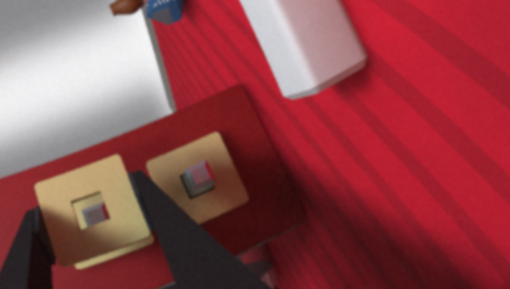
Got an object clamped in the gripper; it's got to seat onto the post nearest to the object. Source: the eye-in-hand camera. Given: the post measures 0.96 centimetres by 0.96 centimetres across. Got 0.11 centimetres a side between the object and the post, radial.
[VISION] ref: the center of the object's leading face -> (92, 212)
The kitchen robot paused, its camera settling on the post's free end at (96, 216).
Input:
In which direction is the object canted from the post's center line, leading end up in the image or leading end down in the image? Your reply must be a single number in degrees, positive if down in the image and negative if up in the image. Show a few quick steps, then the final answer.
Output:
Leading end at (92, 212)
10 mm back along its center line: (87, 206)
If it were straight, that would be at (88, 209)
The difference has a component of 3.2 px up in the image
At about 2.73 px/mm, that's 3.2 / 2.73 = 1.2 mm
Its tail end leans asin(1.2 / 10) = 7° that way, so its leading end points down in the image
So: 7

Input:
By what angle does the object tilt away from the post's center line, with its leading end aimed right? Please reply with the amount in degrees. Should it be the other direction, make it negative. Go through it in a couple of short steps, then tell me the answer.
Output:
Leading end at (92, 212)
10 mm back along its center line: (87, 206)
If it were straight, that would be at (88, 209)
The difference has a component of 0.6 px left
At about 2.83 px/mm, that's 0.6 / 2.83 = 0.2 mm
Its tail end leans asin(0.2 / 10) = 1° that way, so its leading end points right
So: 1

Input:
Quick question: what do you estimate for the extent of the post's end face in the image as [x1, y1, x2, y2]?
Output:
[86, 206, 106, 226]

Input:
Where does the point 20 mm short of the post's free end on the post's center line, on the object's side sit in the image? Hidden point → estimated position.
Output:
(88, 212)

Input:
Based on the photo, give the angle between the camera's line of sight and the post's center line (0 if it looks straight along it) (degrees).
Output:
9

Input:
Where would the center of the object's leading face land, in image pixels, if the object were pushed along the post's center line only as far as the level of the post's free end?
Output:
(94, 214)
